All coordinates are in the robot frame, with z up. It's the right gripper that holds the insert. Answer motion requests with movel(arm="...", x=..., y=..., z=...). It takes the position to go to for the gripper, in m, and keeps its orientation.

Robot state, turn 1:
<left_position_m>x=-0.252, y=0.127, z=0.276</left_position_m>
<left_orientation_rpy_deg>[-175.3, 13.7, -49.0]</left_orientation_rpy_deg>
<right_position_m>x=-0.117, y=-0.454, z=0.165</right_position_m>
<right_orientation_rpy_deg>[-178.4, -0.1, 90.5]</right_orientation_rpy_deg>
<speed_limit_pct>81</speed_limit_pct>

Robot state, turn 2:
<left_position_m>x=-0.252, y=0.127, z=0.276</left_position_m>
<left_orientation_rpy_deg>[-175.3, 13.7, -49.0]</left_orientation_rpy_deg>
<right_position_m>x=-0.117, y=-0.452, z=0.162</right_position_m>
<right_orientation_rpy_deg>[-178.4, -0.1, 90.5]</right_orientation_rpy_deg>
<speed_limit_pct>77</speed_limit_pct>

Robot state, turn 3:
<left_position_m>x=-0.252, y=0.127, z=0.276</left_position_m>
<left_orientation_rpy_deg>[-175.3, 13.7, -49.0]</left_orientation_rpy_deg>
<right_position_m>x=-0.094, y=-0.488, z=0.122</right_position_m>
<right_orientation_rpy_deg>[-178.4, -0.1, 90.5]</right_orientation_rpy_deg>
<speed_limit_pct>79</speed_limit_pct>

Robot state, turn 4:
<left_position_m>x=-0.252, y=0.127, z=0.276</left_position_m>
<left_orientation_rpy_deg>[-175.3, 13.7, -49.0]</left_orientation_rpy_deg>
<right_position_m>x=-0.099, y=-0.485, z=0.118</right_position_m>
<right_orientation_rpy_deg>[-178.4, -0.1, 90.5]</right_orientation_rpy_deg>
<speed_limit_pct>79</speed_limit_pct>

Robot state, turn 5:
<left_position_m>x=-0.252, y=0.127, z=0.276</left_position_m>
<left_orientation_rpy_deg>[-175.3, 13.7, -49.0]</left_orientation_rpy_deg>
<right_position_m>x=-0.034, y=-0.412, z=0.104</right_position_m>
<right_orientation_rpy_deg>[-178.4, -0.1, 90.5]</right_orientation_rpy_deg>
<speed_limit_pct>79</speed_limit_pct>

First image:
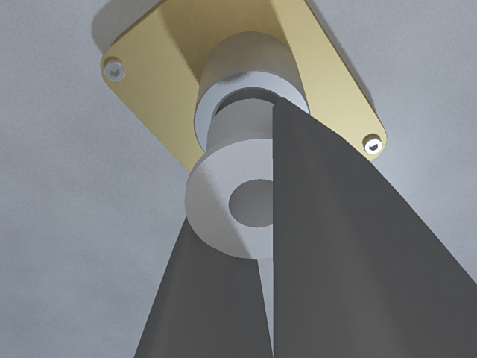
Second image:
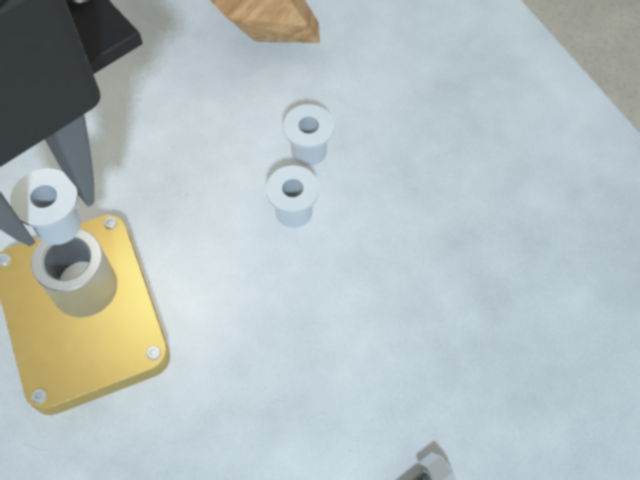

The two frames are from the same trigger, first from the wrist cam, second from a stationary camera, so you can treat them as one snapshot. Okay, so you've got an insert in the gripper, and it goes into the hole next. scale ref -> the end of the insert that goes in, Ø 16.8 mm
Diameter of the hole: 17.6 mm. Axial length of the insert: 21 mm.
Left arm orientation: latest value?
[-175.3, 13.7, -49.0]

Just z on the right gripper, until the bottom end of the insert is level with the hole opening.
movel(arm="right", x=-0.034, y=-0.412, z=0.087)

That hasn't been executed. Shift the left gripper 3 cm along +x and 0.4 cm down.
movel(arm="left", x=-0.222, y=0.127, z=0.272)
